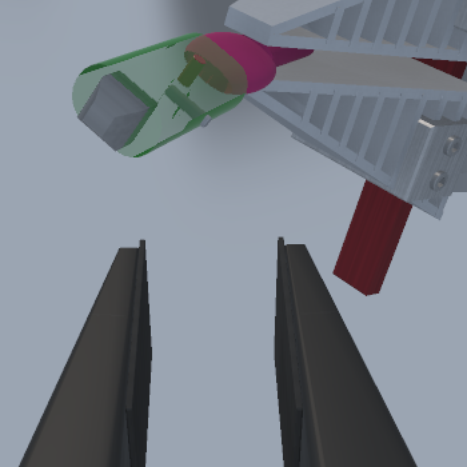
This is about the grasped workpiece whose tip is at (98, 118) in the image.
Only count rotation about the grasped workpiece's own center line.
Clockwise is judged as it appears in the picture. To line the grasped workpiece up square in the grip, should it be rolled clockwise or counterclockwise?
Counterclockwise
